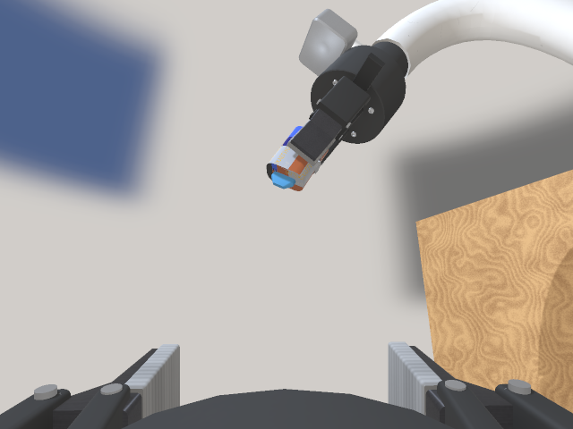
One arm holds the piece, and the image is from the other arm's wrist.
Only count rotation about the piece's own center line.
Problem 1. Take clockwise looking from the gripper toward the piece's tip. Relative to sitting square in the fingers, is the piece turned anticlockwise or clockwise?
Clockwise
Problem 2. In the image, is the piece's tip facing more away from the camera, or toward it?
Toward
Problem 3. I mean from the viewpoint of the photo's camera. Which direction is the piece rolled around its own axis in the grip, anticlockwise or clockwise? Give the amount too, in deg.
Anticlockwise, 20°
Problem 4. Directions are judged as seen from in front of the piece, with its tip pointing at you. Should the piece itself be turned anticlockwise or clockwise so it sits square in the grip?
Clockwise
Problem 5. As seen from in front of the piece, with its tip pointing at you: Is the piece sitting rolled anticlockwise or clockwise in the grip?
Anticlockwise
